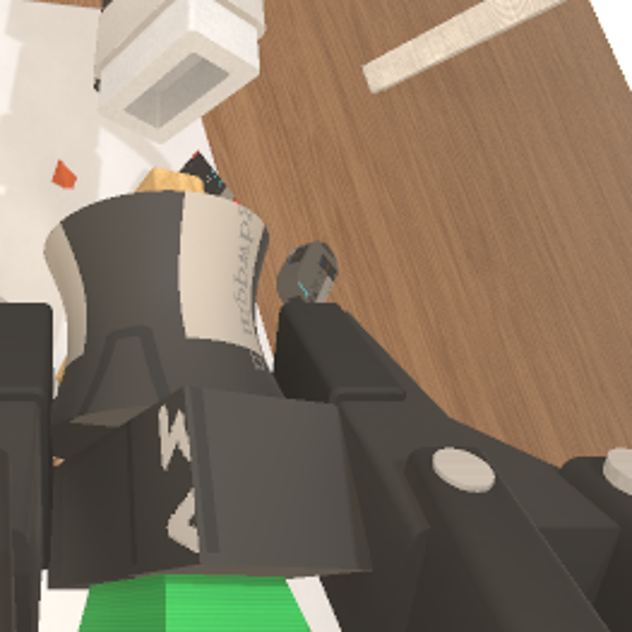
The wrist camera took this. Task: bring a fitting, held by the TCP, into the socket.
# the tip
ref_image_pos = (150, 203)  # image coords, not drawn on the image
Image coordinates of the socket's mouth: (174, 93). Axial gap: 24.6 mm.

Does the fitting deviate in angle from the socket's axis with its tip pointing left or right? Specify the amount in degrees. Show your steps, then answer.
Tip at (150, 203)
50 mm back along its center line: (178, 563)
If it were straight, that would be at (139, 562)
The difference has a component of 38.5 px right
At about 8.64 px/mm, that's 38.5 / 8.64 = 4.5 mm
Its back end leans asin(4.5 / 50) = 5° that way, so its tip points left
Final answer: left, 5°
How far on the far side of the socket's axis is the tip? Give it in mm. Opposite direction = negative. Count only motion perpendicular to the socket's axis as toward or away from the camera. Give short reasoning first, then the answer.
Tip at (150, 203), socket at (174, 93)
Gap along the axis ≈ 24.6 mm
Pushed straight in, it lands at (154, 86)
Its miss has a component of 6.3 px toward the camera
Scale that way ≈ 3.76 px/mm
Offset = 6.3 / 3.76 = 1.7 mm
Final answer: -1.7
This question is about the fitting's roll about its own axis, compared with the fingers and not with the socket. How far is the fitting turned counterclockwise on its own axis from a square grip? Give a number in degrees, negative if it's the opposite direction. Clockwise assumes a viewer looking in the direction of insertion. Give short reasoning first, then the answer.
Across its tip, its midline runs from (128, 198) to (172, 207)
Square in the fingers, that would run from (126, 203) to (175, 203)
So it's rolled about 20° clockwise
Final answer: -20
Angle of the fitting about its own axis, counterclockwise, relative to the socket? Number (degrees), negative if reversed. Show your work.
Across its tip, its midline runs from (128, 198) to (172, 207)
Matched to the socket, that would run from (131, 195) to (169, 210)
So it's rolled about 13° counterclockwise
Final answer: +13
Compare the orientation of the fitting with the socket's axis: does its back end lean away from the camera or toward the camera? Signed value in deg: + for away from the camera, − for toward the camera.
-1
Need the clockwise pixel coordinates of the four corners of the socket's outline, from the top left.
(122, 110), (193, 51), (231, 74), (158, 129)
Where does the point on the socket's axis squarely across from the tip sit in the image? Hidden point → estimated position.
(173, 209)
